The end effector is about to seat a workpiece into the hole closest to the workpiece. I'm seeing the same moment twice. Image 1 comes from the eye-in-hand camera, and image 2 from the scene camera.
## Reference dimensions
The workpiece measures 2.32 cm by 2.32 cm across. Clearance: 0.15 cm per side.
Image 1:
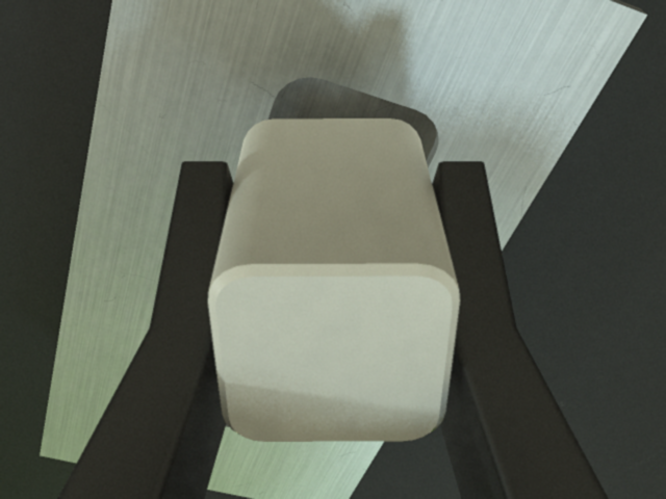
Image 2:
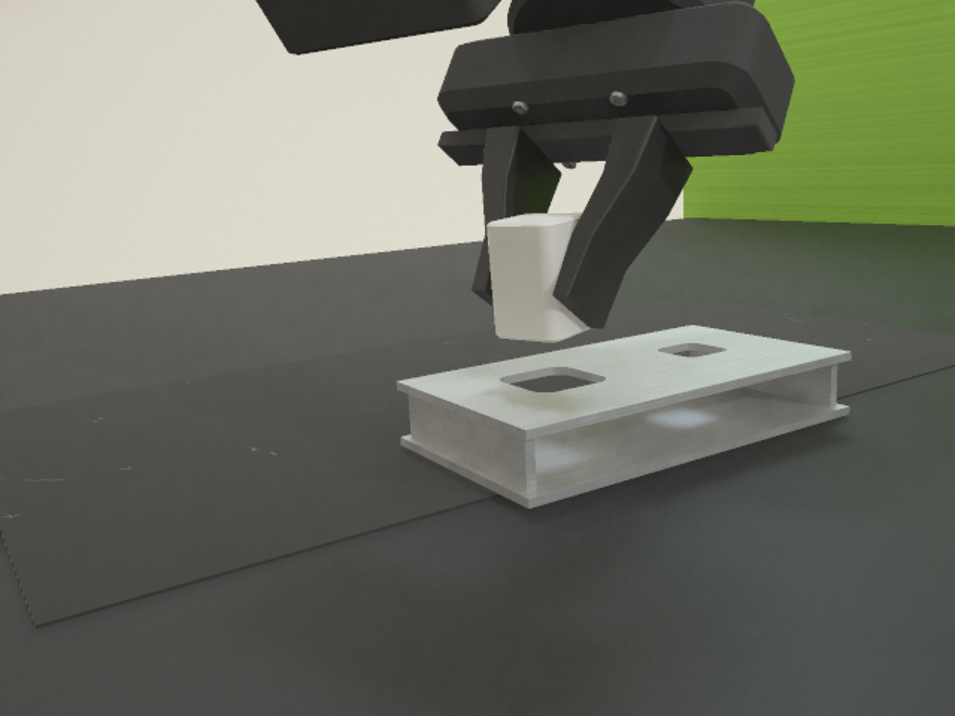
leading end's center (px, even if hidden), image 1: (332, 195)
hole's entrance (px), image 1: (340, 167)
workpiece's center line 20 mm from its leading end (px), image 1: (333, 283)
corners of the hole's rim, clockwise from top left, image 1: (285, 66), (451, 121), (386, 252), (238, 210)
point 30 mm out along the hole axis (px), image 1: (342, 290)
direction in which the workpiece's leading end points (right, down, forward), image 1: [-0.01, -0.56, 0.83]
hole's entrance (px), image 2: (552, 379)
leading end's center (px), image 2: (545, 331)
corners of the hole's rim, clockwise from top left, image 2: (492, 378), (560, 365), (614, 379), (543, 394)
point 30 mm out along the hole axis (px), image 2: (548, 280)
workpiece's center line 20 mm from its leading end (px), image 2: (540, 264)
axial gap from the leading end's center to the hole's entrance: 16 mm
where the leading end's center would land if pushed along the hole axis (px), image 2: (547, 382)
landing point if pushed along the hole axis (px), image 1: (332, 141)
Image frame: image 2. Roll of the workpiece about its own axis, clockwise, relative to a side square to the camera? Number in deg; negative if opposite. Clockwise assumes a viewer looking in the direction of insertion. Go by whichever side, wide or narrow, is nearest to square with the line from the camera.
35
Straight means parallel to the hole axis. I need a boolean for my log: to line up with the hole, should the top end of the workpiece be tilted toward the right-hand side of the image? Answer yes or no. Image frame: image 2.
yes
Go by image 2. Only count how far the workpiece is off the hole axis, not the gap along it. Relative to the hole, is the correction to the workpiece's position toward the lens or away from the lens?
Away from the lens
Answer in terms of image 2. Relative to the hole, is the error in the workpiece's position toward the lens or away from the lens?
Toward the lens
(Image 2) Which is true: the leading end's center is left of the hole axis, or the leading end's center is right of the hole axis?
left
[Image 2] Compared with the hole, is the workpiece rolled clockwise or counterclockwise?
counterclockwise
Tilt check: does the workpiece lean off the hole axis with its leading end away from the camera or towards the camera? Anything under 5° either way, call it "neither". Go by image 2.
neither
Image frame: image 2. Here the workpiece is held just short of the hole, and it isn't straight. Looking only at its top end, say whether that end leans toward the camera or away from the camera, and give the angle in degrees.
Toward the camera, 2°
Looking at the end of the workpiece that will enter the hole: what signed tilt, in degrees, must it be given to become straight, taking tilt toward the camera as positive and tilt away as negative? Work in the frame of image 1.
3°
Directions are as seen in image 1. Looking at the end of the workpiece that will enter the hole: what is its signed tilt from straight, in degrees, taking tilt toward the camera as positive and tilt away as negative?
-3°
